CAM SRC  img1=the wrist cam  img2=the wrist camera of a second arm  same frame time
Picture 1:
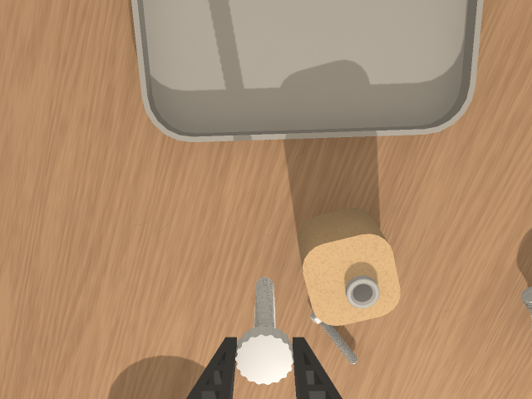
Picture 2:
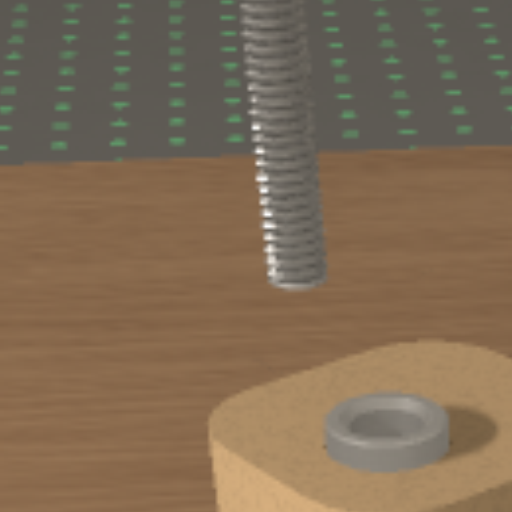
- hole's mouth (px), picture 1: (363, 294)
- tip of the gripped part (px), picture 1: (265, 284)
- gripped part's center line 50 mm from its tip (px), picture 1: (264, 354)
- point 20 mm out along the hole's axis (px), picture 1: (373, 318)
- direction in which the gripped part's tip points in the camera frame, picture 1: [0.00, -0.29, 0.96]
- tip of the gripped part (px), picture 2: (298, 279)
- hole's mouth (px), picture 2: (386, 417)
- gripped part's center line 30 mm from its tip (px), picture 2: (276, 42)
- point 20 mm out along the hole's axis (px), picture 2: (373, 250)
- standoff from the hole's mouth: 0.1 mm
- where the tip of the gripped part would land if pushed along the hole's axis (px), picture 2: (298, 280)
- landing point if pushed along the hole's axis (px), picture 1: (265, 284)

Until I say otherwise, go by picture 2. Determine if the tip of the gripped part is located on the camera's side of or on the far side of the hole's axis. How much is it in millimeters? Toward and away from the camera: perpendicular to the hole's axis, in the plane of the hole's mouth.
far side, 42.1 mm

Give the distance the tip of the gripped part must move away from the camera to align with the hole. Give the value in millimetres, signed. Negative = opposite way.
-42.1

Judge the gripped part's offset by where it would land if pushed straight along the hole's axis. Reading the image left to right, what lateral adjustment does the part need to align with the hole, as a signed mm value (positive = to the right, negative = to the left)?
+9.2 mm
